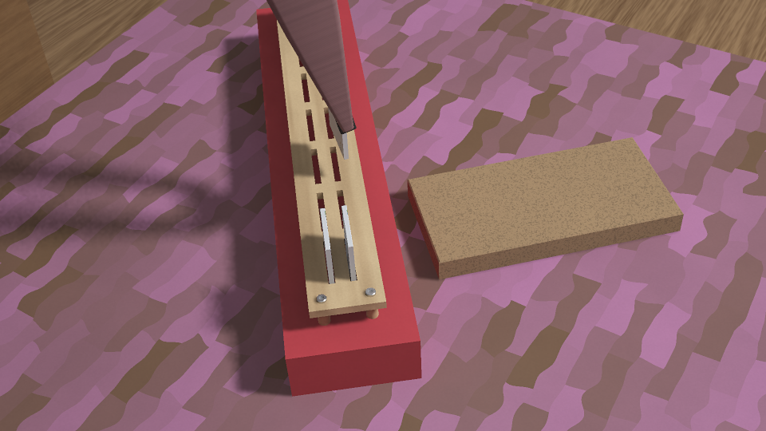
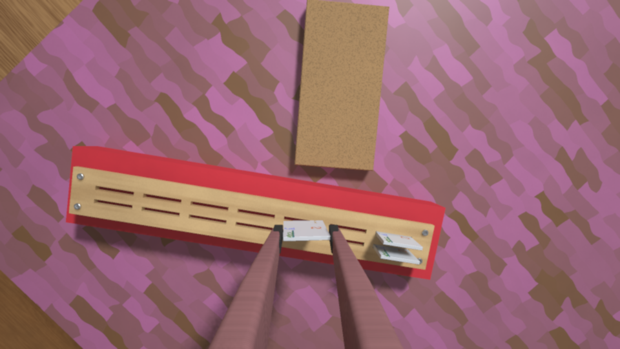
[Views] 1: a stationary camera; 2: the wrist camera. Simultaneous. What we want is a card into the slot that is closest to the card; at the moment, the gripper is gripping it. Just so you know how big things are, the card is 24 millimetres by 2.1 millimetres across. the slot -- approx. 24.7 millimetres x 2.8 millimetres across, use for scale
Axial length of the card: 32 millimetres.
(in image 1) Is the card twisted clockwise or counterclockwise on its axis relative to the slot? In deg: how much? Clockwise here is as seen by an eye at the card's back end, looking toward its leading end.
counterclockwise, 9°
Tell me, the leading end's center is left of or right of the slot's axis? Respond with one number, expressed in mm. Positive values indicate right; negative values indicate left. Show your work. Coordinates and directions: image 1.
Leading end at (339, 141), slot at (335, 163)
Gap along the axis ≈ 12.5 mm
Pushed straight in, it lands at (341, 163)
Its miss has a component of 6.0 px right
Scale that way ≈ 2.19 px/mm
Offset = 6.0 / 2.19 = 2.7 mm
Final answer: 2.7
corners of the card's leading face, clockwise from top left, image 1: (329, 125), (334, 124), (348, 159), (344, 160)
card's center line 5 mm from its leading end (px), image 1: (338, 133)
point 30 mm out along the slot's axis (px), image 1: (329, 111)
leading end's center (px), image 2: (303, 222)
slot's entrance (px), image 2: (302, 221)
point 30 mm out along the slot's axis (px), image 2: (301, 235)
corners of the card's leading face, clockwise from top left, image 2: (283, 220), (322, 220), (322, 223), (283, 224)
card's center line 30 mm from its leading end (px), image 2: (306, 237)
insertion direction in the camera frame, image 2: [-0.02, -0.09, 1.00]
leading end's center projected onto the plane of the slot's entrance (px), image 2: (303, 217)
